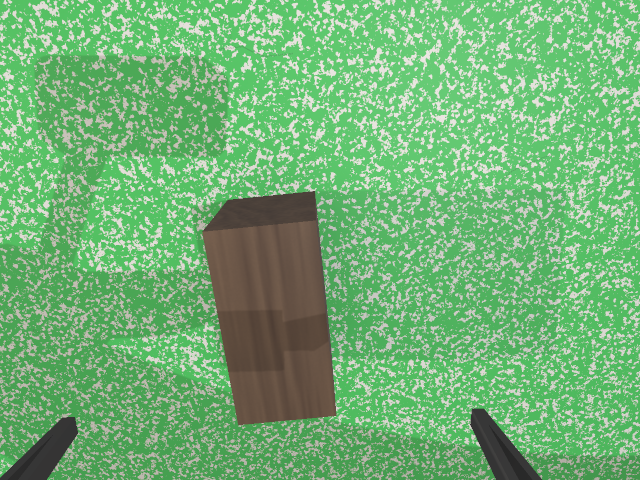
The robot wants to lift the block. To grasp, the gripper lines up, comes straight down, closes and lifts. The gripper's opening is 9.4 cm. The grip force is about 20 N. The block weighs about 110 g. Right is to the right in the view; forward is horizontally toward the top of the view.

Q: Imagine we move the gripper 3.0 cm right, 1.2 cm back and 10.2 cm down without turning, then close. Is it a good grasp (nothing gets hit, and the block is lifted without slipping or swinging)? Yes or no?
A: No

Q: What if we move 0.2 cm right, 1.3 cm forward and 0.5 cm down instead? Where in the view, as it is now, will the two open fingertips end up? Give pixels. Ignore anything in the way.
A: (87, 364) and (478, 357)

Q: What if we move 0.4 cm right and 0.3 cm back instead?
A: (95, 433) and (486, 425)

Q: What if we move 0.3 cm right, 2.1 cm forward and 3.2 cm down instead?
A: (130, 289) and (452, 284)

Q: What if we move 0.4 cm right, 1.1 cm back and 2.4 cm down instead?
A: (136, 399) and (452, 393)

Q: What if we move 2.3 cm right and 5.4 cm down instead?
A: (217, 317) and (483, 312)
